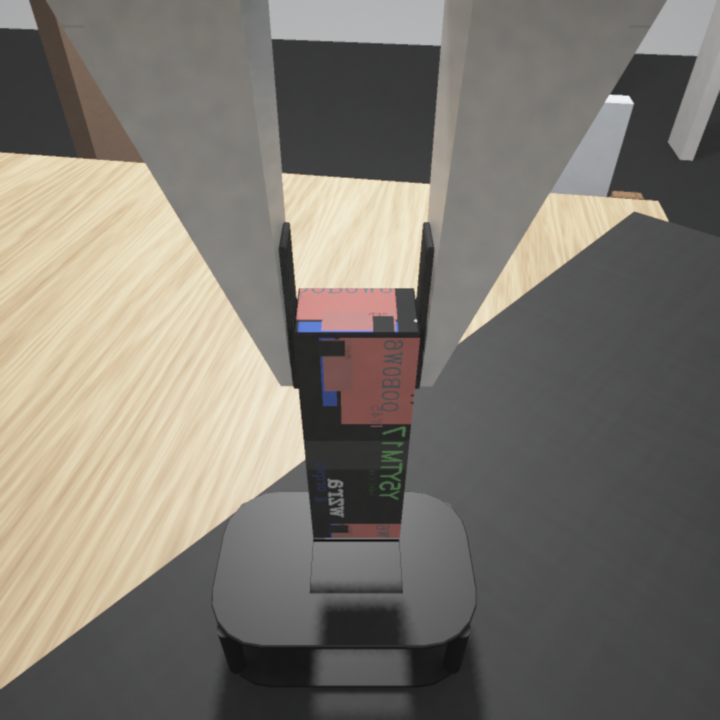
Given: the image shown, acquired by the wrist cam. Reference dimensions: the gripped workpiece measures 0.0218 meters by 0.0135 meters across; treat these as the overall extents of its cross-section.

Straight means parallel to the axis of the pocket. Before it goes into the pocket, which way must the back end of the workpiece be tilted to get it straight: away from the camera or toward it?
The back end must be tilted 3.4° away from the camera.
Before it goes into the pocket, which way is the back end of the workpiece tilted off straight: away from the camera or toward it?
The back end is tilted 3.4° toward the camera.
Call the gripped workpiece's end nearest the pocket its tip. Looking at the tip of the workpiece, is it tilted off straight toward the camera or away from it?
Away
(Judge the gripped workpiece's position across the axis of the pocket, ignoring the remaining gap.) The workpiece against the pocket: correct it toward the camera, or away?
toward the camera
